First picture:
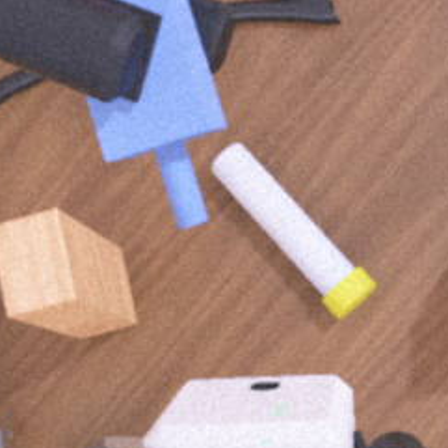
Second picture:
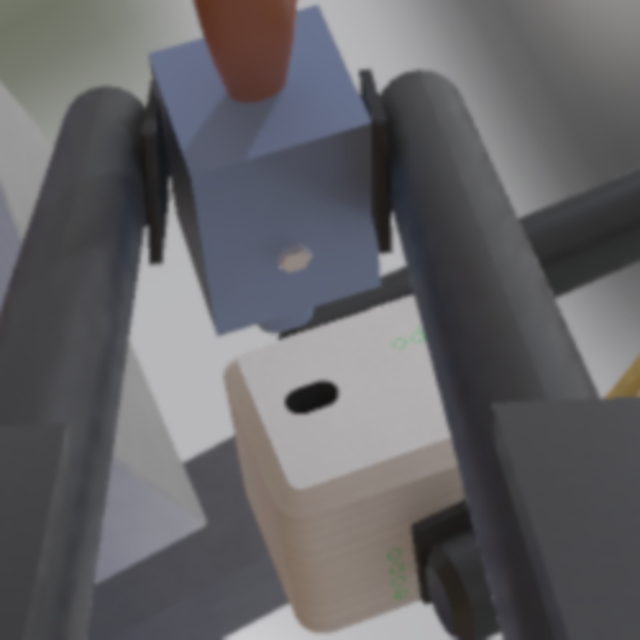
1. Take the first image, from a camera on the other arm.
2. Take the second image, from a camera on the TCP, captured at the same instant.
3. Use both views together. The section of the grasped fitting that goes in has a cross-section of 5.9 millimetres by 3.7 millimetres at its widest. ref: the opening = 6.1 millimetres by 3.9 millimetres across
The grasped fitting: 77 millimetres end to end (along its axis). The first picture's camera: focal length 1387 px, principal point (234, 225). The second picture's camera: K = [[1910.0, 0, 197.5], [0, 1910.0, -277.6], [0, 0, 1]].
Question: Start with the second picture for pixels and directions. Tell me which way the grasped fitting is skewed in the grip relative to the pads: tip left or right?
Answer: right
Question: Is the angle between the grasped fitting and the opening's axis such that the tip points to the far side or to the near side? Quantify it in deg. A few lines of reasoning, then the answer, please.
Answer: If it were straight, the grasped fitting would be seen about 46° from end-on
It's seen about 32° from end-on
Its rear end leans 46 - 32 = 14° to the near side, so its tip points to the far side
Answer: 14° to the far side
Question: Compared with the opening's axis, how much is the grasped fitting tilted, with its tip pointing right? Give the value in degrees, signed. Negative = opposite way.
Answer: -2
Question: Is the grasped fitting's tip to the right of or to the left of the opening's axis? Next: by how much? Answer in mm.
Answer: 1.3 mm left
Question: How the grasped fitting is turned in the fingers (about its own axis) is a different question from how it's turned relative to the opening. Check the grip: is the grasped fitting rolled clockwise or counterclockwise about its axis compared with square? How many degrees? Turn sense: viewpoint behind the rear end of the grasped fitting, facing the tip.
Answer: 15° counterclockwise
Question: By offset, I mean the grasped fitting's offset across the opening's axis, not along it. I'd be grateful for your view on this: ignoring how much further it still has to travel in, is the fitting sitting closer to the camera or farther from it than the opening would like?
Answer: closer
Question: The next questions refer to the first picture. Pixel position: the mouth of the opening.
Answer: (265, 386)
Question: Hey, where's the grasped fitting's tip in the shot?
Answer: (193, 224)
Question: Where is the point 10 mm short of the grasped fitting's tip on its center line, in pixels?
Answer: (170, 151)
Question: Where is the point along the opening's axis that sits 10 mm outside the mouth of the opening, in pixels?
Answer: (260, 309)
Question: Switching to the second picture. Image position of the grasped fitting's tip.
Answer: (283, 314)
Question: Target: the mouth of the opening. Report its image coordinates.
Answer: (311, 397)
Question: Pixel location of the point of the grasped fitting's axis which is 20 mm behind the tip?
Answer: (269, 192)
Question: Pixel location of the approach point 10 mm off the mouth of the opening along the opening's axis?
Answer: (299, 328)
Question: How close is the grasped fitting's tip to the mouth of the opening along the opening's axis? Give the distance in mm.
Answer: 21.1 mm
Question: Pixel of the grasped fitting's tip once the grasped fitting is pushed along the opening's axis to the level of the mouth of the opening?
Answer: (311, 465)
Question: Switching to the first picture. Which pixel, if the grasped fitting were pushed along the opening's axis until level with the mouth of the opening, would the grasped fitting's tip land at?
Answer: (203, 383)
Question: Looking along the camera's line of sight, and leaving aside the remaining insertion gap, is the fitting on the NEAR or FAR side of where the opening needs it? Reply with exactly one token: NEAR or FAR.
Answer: FAR
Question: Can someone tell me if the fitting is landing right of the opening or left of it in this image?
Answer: It's landing left of it.
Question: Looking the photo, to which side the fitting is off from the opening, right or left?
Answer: Left
